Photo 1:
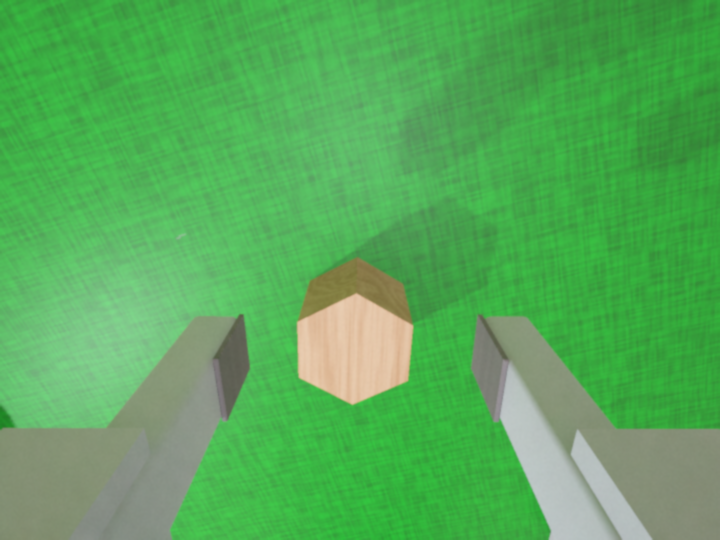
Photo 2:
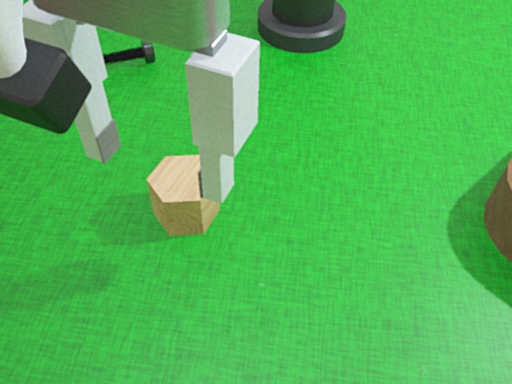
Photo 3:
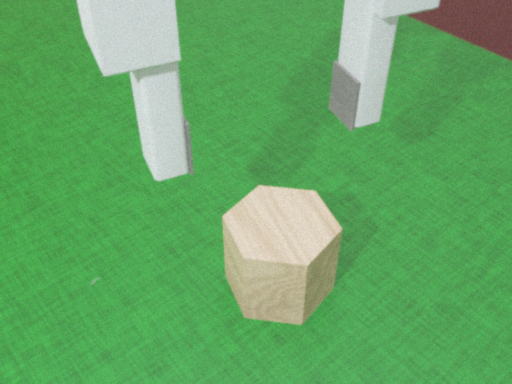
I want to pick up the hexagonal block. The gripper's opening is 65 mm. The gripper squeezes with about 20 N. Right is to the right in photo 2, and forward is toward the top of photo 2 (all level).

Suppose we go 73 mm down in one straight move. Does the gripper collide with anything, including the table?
Yes
